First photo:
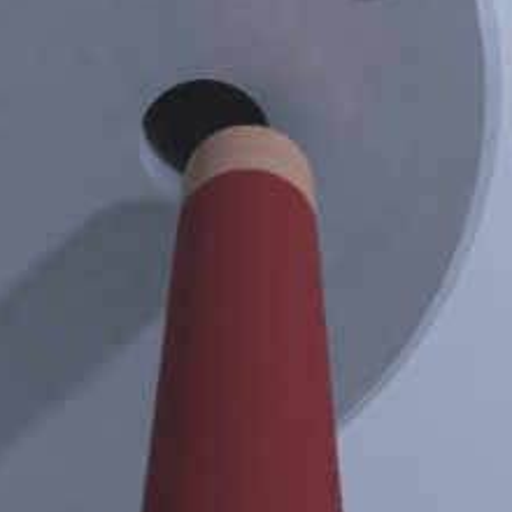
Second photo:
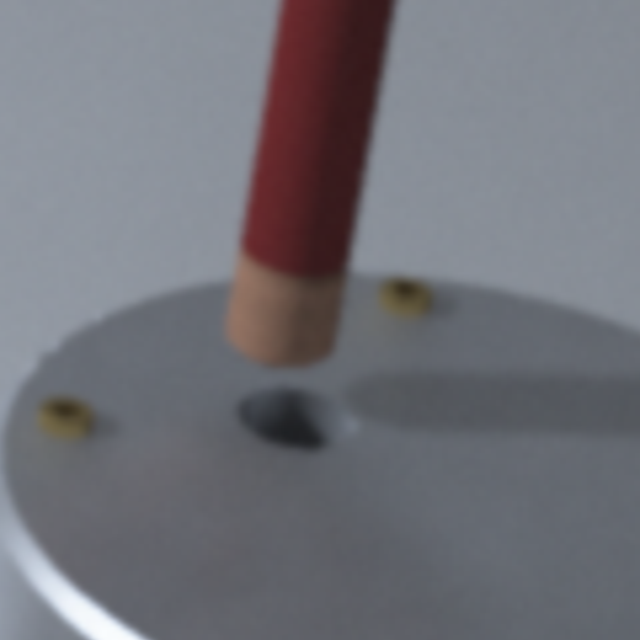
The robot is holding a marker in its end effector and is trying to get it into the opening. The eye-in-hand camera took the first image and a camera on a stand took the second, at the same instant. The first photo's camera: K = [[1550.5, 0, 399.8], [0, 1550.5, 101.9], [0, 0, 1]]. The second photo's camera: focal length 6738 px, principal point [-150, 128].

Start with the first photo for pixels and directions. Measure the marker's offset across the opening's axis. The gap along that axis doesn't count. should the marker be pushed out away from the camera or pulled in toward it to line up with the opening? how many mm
pulled in toward the camera, 1 mm
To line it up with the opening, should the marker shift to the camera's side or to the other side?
the camera's side
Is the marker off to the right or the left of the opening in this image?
The right
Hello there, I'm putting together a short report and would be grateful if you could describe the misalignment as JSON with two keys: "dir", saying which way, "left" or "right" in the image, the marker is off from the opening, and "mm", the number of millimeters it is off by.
{"dir": "right", "mm": 4}
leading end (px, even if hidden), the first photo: [248, 182]
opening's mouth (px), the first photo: [205, 142]
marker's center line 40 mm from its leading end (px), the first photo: [244, 409]
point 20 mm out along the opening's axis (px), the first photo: [196, 227]
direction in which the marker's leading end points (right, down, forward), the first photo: [-0.09, -0.32, 0.94]
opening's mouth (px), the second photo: [295, 418]
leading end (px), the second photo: [279, 345]
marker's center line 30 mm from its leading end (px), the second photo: [322, 92]
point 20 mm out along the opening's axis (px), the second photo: [324, 251]
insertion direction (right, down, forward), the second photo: [-0.12, 0.87, 0.48]
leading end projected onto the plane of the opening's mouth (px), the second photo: [270, 398]
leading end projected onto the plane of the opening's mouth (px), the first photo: [248, 156]
